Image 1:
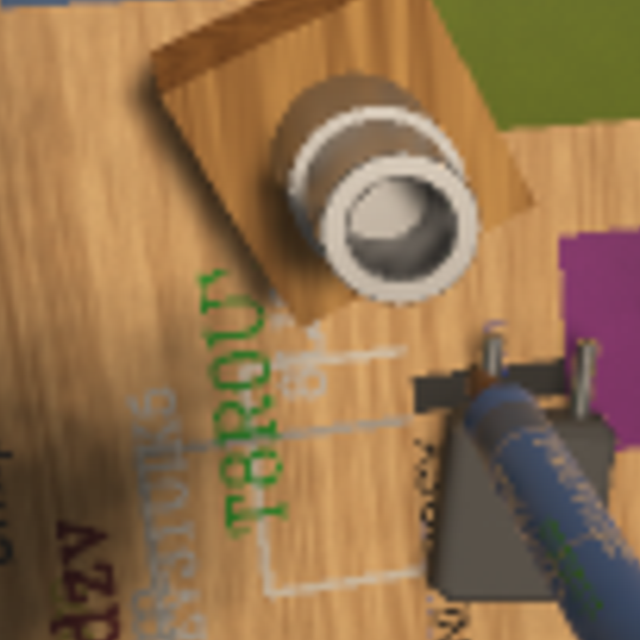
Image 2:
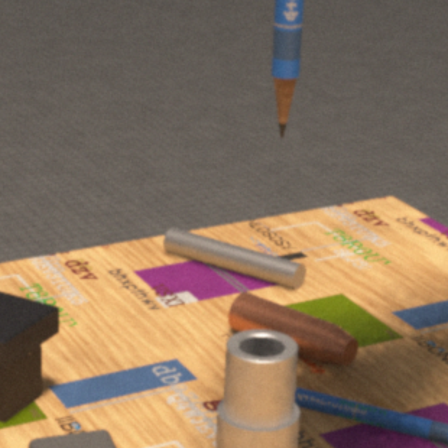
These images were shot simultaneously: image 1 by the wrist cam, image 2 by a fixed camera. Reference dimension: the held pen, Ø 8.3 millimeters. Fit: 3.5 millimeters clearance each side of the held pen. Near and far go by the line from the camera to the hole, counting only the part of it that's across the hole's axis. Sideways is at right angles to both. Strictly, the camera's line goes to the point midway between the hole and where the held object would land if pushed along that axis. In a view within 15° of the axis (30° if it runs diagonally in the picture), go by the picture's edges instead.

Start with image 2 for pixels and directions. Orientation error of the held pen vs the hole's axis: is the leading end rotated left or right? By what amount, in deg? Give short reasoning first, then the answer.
Leading end at (281, 137)
30 mm back along its center line: (287, 40)
If it were straight, that would be at (287, 40)
The difference has a component of 0.2 px left
At about 3.41 px/mm, that's 0.2 / 3.41 = 0.1 mm
Its tail end leans asin(0.1 / 30) = 0° that way
So: 0°
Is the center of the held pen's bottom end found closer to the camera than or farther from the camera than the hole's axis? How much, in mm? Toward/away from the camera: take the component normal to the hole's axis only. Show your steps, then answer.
Image 2: leading end at (281, 137), hole at (262, 344)
Image 1: leading end at (471, 366), hole at (402, 229)
Let g be the gap along the axis, d the offset away from image 2's camera, and s the offset to the right in image 2
s ≈ 2.5 mm
In image 2 it looks 63.1 mm out along the axis: 0.89 g + 0.45 d = 63.1
In image 1 it looks -1.2 mm across the axis (right is positive): -0.83 d - 0.56 s = -1.2
Solving: g = 71.0 mm, d = -0.2 mm
So: 0.2 mm closer
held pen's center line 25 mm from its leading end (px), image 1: (512, 436)
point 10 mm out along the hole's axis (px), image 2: (263, 317)
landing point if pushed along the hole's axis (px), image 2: (269, 345)
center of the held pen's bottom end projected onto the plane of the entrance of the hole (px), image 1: (387, 220)
